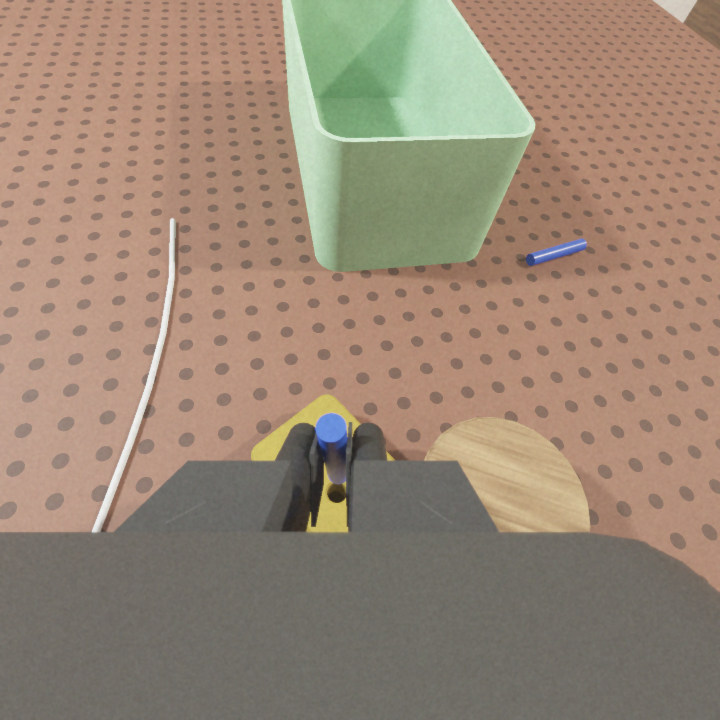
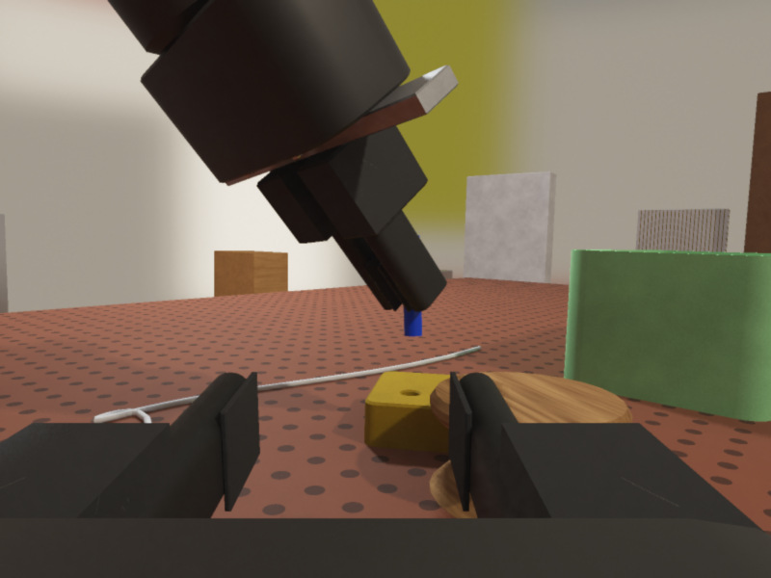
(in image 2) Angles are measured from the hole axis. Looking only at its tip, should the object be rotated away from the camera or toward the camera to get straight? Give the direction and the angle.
Away from the camera, 3.6°
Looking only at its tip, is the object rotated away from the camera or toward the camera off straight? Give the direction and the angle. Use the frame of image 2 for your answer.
Toward the camera, 3.6°
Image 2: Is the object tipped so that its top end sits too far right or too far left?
left
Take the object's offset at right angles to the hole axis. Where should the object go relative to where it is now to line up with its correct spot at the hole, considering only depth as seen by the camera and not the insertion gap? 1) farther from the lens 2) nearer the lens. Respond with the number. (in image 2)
2
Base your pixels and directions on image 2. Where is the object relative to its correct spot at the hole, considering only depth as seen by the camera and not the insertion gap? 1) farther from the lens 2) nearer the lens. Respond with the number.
1
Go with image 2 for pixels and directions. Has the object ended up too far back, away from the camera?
Yes
